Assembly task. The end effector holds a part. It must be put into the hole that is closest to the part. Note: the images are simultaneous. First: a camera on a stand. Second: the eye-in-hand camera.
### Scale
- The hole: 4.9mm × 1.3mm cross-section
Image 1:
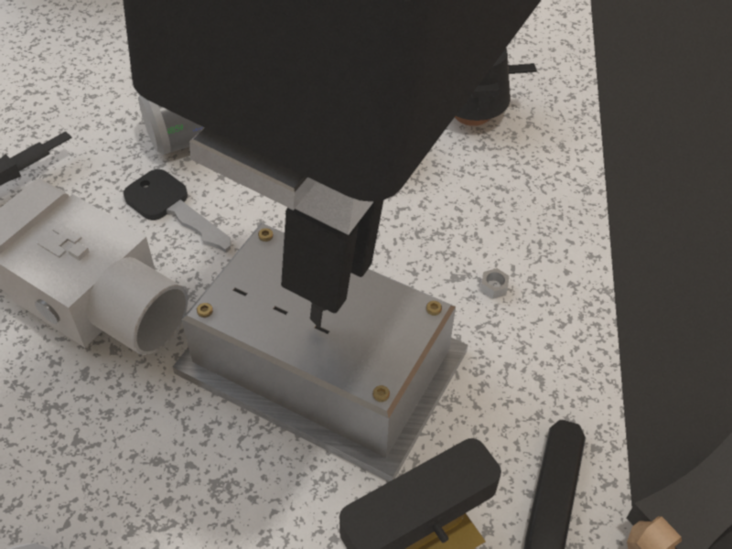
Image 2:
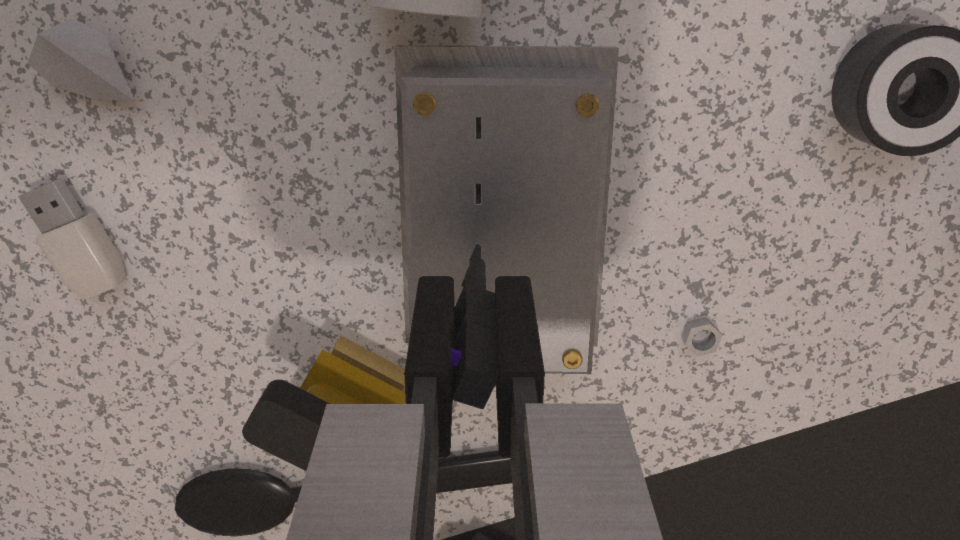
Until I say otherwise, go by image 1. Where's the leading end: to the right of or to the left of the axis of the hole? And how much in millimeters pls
2.1 mm left

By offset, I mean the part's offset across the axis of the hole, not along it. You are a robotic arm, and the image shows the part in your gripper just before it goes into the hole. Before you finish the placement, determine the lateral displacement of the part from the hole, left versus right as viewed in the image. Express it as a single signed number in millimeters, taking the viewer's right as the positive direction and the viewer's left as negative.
-2.1 mm

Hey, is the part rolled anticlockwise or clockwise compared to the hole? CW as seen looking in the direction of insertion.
clockwise

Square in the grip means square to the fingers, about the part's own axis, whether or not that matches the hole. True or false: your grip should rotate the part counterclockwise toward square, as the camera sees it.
True

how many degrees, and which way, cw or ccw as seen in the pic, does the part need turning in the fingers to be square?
21° ccw

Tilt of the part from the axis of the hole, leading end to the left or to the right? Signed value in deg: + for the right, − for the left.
-6

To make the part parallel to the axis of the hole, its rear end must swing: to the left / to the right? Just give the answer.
left
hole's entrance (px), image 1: (322, 329)
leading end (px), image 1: (315, 322)
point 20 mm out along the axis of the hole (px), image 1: (320, 291)
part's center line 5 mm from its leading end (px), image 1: (316, 313)
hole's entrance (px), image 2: (477, 255)
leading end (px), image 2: (474, 251)
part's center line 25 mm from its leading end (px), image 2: (474, 302)
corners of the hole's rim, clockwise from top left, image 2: (475, 246), (480, 246), (480, 265), (475, 265)
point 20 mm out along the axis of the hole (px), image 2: (474, 287)
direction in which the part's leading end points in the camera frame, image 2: [-0.01, -0.45, 0.89]
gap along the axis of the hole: 3.0 mm
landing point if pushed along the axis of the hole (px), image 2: (475, 247)
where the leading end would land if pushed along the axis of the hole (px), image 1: (315, 328)

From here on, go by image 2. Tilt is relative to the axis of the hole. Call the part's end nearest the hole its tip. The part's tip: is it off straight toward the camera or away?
Toward, by 5°.

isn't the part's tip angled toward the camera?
yes

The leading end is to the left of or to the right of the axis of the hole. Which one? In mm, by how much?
0.8 mm left

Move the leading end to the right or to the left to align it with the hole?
right
